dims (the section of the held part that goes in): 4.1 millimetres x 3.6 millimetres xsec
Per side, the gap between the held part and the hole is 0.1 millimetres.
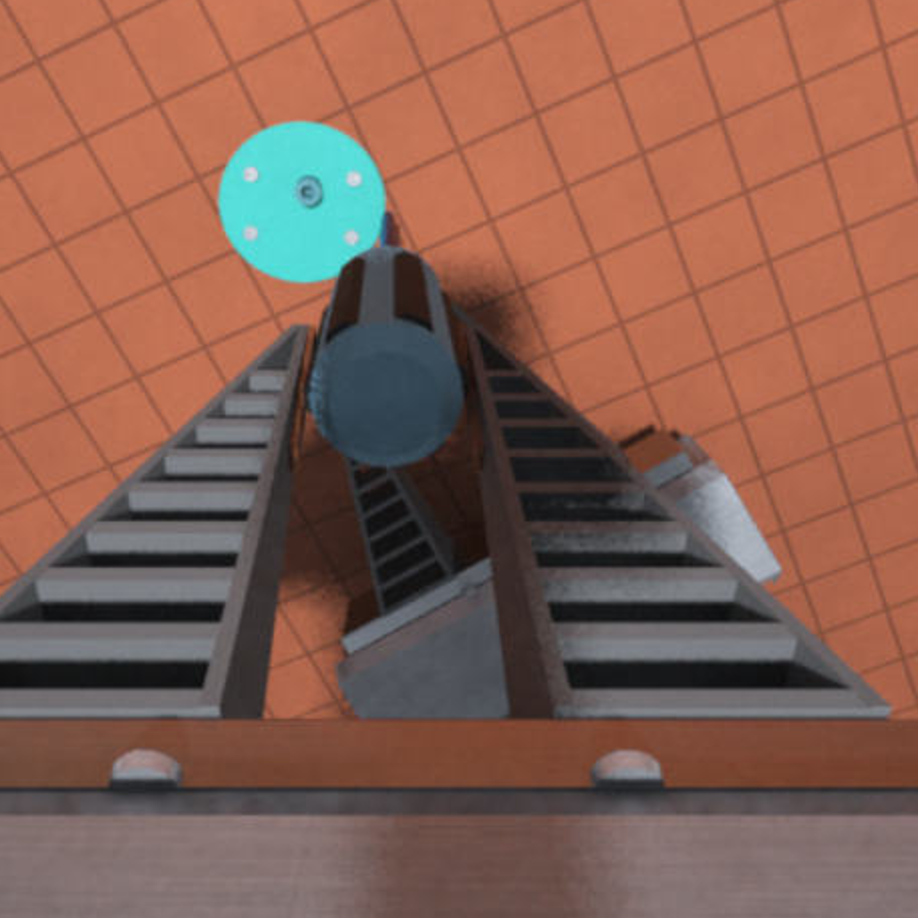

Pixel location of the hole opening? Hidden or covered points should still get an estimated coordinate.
[307, 192]

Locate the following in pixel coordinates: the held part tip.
[388, 216]

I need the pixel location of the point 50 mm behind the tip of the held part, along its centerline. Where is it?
[387, 259]

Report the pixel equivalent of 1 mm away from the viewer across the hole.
3.2

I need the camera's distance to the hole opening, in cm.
24.8 cm

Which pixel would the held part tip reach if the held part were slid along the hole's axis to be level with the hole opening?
[387, 206]

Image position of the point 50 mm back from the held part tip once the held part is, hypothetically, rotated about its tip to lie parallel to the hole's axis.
[393, 277]

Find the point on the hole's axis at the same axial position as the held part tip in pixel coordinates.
[304, 202]

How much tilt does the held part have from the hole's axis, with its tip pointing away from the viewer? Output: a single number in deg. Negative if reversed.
5

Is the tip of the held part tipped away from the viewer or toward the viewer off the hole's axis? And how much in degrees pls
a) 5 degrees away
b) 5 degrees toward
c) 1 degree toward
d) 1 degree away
a

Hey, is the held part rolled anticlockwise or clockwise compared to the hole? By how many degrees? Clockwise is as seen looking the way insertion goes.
Can't tell exactly from this view: probably between 2 degrees clockwise and 33 degrees anticlockwise. A closer look or another angle would help.

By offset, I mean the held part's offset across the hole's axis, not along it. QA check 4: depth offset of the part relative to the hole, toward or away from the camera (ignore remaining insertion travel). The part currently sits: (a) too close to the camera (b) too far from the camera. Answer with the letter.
b

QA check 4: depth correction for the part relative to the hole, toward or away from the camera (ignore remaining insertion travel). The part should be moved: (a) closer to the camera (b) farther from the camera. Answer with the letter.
a

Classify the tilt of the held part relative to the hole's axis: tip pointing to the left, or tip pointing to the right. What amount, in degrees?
Right, 2 degrees
